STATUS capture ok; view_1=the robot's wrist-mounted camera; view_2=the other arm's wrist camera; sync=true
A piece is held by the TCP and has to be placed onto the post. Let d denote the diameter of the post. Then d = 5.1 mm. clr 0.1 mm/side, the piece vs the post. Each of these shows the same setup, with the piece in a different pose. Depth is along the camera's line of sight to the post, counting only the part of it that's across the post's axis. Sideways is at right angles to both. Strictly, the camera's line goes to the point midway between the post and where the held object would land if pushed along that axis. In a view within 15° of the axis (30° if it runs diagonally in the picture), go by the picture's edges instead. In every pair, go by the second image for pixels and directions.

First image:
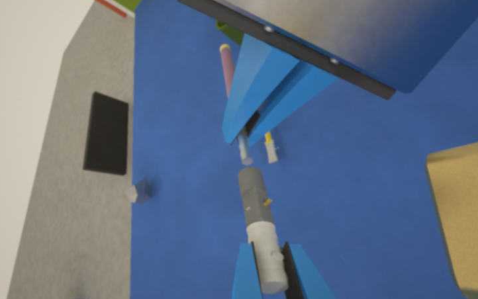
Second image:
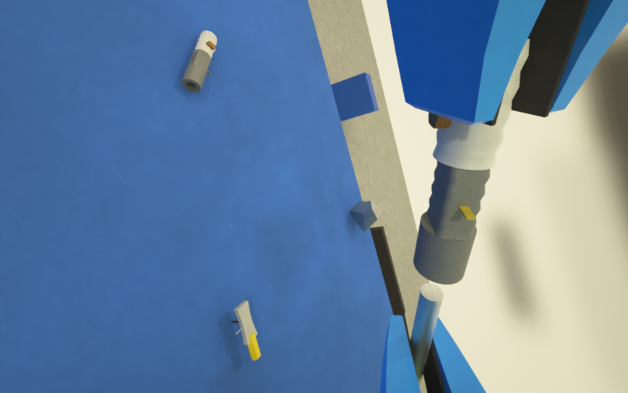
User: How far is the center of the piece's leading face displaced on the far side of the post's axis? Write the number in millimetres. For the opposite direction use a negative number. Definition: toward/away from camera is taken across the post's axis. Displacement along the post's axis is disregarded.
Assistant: 0.0
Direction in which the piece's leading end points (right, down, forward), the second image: [0.00, 0.89, 0.45]

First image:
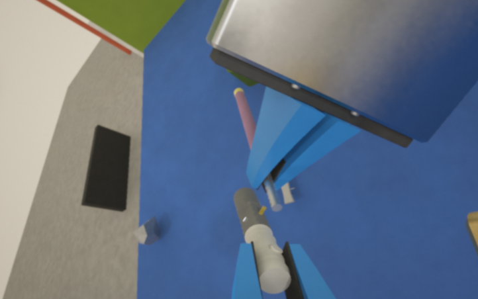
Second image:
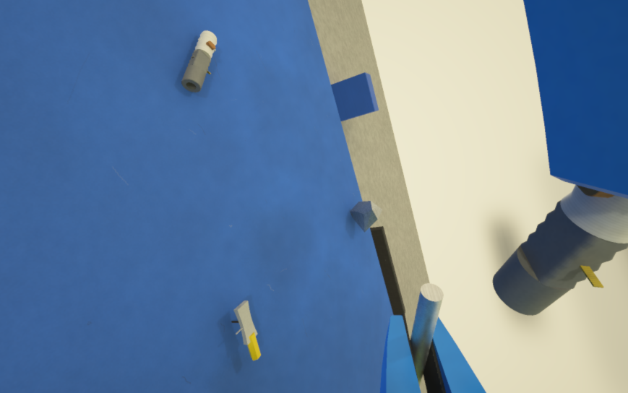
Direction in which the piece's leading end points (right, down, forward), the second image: [-0.07, 0.75, 0.65]

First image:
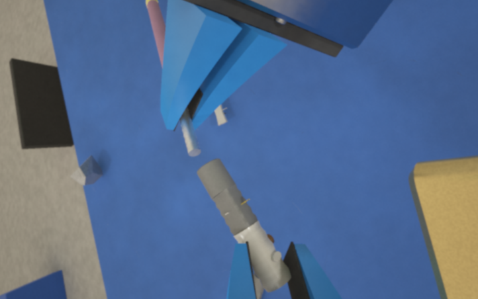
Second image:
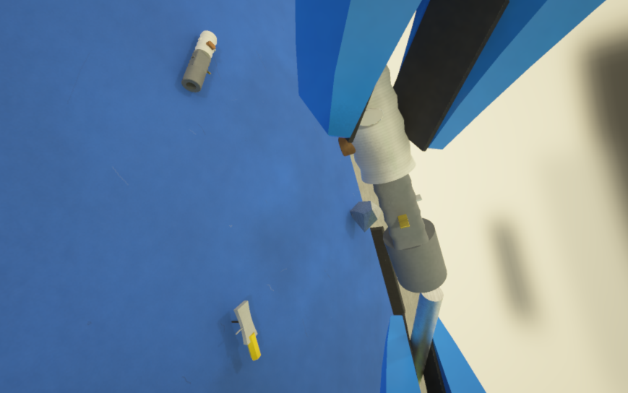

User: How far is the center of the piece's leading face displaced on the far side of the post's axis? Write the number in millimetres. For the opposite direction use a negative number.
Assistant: -2.6
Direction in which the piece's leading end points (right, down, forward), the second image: [0.35, 0.87, 0.34]
